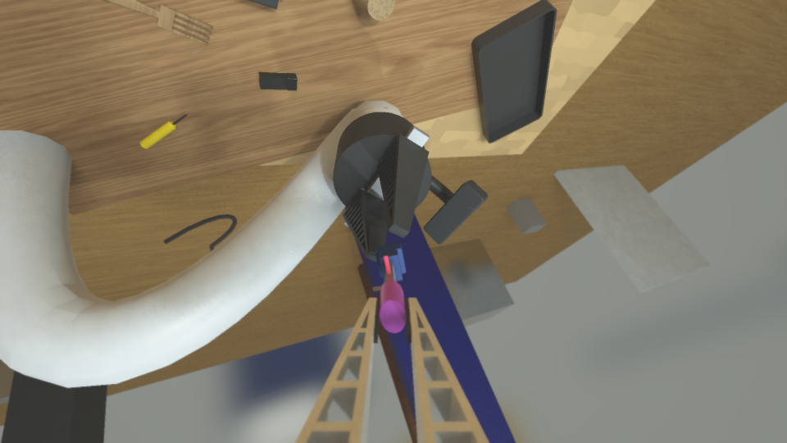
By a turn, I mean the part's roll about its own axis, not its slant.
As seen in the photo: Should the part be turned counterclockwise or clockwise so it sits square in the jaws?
Clockwise
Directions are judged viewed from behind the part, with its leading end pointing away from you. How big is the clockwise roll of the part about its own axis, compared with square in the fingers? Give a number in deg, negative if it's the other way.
-11.0
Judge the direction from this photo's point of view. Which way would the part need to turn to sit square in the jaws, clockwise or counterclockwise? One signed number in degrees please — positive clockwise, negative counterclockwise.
11.0
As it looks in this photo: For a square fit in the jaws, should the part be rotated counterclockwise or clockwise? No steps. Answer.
Clockwise
